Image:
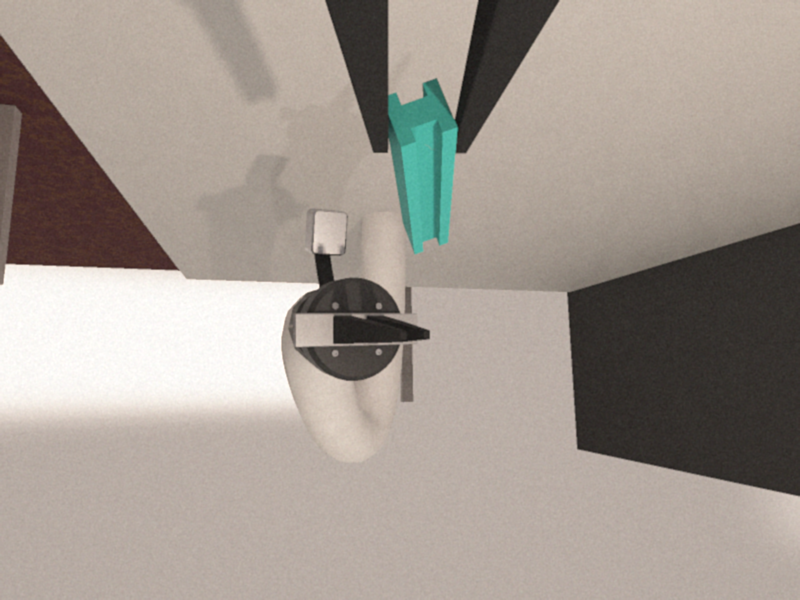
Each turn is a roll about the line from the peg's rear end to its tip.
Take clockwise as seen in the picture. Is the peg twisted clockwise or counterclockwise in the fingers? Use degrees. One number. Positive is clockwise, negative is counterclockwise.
-19
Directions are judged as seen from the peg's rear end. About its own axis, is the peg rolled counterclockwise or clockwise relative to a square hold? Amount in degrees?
19° counterclockwise
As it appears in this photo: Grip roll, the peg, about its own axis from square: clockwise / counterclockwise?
Counterclockwise
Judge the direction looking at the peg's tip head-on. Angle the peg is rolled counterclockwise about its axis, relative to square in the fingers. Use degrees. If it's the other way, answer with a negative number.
-19
